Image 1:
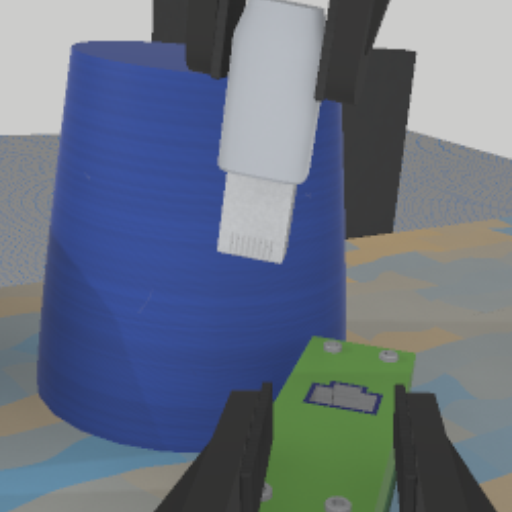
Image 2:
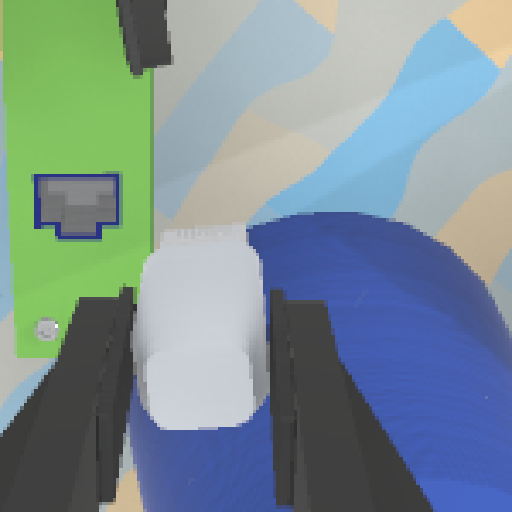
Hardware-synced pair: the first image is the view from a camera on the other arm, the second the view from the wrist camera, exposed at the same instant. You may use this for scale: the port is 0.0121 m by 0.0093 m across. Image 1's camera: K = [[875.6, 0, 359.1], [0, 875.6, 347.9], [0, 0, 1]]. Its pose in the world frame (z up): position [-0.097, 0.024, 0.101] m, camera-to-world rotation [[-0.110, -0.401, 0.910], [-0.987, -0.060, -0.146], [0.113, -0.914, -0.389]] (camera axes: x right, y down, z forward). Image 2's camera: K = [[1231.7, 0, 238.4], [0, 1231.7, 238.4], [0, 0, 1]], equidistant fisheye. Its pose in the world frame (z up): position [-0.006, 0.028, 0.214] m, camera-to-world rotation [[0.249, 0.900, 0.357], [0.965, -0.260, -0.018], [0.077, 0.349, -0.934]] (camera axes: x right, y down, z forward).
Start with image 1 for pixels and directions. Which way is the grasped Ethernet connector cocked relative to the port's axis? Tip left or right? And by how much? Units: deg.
4 deg left
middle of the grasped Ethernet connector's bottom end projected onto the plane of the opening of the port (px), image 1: [243, 384]
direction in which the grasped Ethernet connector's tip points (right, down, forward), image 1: [-0.18, 0.90, 0.39]
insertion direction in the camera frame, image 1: [-0.11, 0.91, 0.39]
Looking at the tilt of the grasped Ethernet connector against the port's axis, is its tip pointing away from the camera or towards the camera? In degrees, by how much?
1 deg away
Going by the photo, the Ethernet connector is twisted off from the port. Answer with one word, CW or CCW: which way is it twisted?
CCW
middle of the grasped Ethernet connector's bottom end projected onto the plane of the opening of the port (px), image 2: [198, 189]
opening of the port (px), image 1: [343, 398]
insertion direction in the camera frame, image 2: [-0.08, -0.35, 0.93]
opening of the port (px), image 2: [77, 200]
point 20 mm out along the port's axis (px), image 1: [355, 300]
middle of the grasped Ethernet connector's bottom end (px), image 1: [252, 252]
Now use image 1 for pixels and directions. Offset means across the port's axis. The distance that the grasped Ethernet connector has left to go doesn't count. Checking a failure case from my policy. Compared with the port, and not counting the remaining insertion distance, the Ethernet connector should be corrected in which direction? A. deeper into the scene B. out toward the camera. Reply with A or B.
B
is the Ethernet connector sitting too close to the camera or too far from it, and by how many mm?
too far from the camera, 2 mm
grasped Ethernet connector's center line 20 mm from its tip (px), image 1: [268, 142]
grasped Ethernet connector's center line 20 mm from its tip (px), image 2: [203, 305]
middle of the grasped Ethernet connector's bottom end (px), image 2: [206, 248]
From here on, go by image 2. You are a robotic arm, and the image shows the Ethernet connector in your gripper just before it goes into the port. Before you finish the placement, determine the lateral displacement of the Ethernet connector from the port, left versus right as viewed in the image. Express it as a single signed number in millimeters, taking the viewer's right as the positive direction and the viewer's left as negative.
+19 mm
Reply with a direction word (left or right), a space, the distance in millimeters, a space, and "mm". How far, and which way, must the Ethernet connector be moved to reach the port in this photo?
left 19 mm
